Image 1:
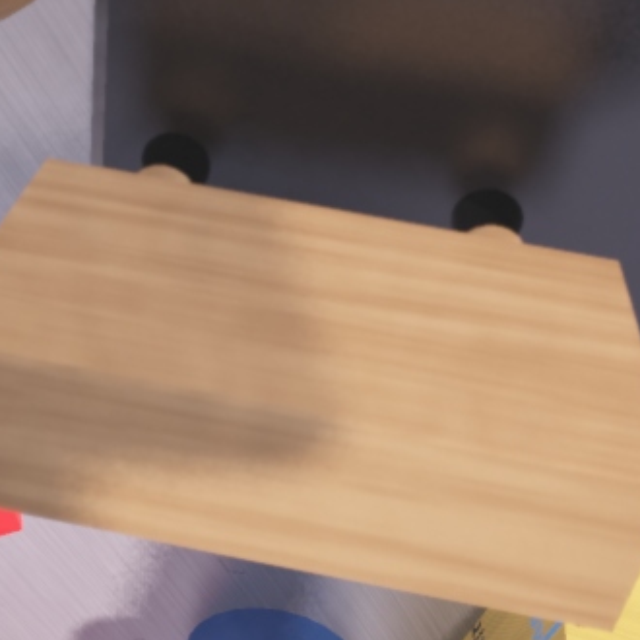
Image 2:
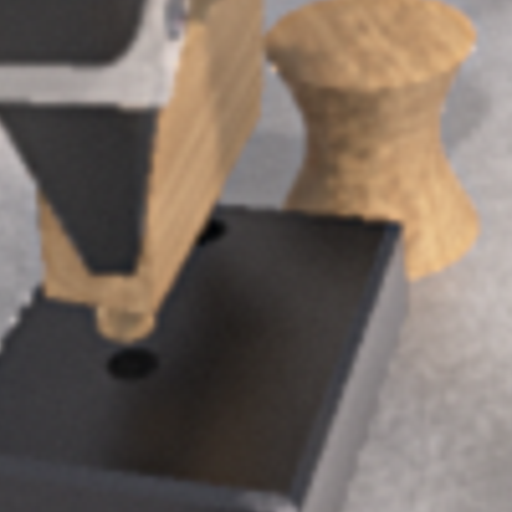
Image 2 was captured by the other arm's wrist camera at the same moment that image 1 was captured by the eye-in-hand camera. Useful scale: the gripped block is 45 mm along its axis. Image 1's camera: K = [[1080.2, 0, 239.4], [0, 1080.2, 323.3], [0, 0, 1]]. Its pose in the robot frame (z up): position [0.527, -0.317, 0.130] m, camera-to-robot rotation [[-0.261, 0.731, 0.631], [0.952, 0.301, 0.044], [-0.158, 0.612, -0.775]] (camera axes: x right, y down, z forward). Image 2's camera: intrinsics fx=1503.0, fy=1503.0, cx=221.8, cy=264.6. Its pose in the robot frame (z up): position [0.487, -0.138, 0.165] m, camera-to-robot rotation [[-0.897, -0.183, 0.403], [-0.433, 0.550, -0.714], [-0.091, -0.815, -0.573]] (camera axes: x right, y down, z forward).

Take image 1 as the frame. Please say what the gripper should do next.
Swing the gripped block's tail end 5 deg away from the camera, pivoting on its leading end. Then push it straight in.

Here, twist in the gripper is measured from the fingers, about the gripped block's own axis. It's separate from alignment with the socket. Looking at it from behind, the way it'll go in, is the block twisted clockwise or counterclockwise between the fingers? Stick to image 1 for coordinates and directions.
clockwise

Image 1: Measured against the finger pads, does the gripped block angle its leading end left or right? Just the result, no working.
right
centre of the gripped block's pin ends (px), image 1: (324, 225)
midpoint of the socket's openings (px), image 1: (330, 191)
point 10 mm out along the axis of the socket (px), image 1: (321, 238)
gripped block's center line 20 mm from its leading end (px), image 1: (307, 322)
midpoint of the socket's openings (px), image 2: (170, 293)
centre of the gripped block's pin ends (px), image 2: (164, 257)
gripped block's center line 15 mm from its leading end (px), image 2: (162, 178)
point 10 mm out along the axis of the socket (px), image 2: (163, 243)
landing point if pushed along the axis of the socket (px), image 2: (169, 293)
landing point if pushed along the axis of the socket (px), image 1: (330, 191)

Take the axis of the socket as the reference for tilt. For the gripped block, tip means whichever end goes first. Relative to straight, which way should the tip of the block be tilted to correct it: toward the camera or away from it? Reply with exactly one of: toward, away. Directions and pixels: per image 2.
toward
